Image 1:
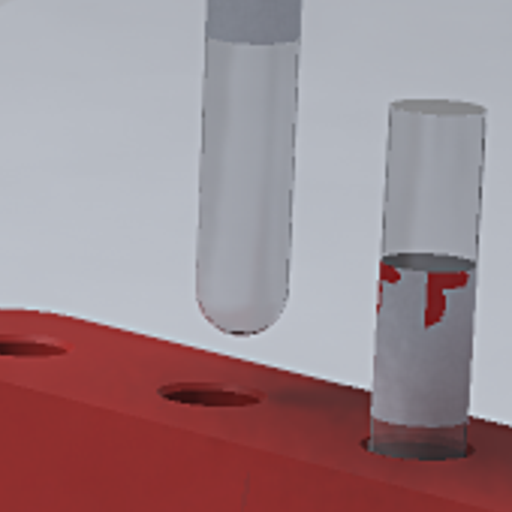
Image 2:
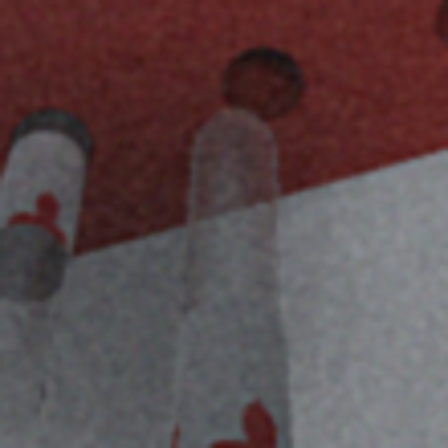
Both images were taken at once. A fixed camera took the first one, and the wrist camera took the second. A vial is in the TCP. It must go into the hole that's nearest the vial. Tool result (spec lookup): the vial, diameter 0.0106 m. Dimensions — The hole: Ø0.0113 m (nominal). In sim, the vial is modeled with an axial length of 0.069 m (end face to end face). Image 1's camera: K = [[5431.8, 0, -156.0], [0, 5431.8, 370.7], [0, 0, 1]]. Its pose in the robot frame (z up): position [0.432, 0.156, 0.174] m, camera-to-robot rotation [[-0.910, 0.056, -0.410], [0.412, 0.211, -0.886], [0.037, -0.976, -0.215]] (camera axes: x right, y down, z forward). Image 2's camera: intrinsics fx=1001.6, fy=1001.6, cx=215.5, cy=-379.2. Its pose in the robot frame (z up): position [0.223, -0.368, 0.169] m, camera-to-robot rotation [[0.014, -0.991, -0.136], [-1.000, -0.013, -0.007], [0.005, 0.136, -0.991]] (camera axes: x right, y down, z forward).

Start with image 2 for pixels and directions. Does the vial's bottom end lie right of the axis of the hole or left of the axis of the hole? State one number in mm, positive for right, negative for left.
-4.1
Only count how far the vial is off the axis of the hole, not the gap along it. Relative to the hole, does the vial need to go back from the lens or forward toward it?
Forward toward the lens, 0.6 mm.
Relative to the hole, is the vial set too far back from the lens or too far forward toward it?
Too far back from the lens, 0.6 mm.
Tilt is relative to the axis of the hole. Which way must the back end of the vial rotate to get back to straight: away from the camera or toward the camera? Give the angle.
Away from the camera, 1.9°
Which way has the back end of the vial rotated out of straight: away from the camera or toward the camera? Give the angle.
Toward the camera, 1.9°
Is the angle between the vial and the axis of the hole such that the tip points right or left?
right
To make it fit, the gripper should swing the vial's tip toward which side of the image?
Left
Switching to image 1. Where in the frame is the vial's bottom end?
(240, 333)
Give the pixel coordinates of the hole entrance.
(212, 394)
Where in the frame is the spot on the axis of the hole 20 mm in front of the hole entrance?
(221, 222)
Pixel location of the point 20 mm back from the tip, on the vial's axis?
(247, 161)
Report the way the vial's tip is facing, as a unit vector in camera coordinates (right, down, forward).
[-0.02, 0.97, 0.25]
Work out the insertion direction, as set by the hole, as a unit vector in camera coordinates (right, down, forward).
[-0.04, 0.98, 0.21]
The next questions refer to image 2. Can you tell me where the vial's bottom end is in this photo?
(235, 130)
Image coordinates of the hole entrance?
(262, 88)
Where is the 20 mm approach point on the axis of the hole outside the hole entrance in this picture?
(271, 188)
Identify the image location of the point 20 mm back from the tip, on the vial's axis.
(233, 239)
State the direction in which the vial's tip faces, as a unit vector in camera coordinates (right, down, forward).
[0.03, -0.11, 0.99]
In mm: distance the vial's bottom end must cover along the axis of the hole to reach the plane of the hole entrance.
7.9 mm
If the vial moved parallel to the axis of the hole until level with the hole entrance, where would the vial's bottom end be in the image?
(233, 94)
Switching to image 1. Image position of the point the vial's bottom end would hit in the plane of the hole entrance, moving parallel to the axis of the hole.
(236, 401)
